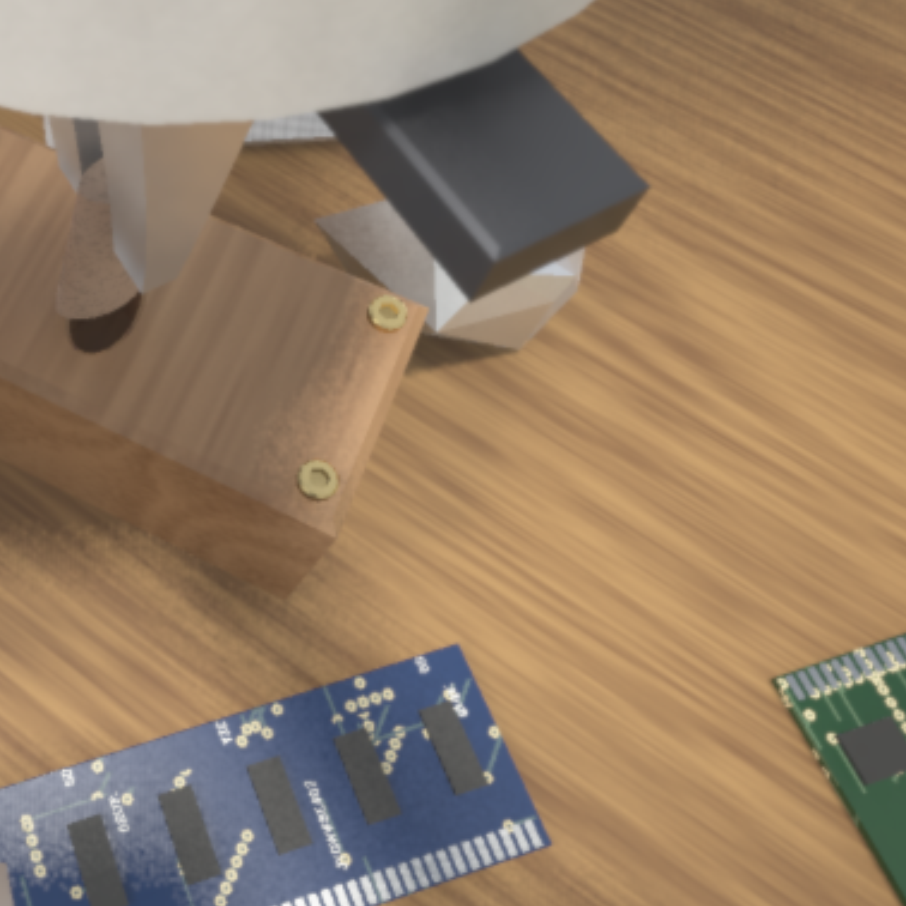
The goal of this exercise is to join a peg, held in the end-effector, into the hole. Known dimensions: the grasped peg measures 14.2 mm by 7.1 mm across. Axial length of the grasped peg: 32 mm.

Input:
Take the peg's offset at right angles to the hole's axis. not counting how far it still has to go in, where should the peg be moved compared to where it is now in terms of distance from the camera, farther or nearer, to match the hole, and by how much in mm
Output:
nearer, 0.8 mm
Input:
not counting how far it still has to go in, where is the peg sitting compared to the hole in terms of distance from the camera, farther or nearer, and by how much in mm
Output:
farther, 0.8 mm
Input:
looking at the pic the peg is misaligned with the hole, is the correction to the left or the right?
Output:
to the right
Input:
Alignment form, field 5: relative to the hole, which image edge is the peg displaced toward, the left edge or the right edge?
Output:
Left edge
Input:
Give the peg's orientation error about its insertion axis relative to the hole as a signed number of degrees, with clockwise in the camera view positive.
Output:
36°
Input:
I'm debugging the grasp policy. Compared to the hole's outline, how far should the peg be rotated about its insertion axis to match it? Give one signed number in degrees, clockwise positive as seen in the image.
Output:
-36°
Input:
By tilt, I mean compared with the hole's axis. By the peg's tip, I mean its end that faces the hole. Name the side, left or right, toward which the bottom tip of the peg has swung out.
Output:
left
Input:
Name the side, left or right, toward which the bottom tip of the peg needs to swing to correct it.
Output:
right
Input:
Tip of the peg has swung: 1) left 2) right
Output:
1
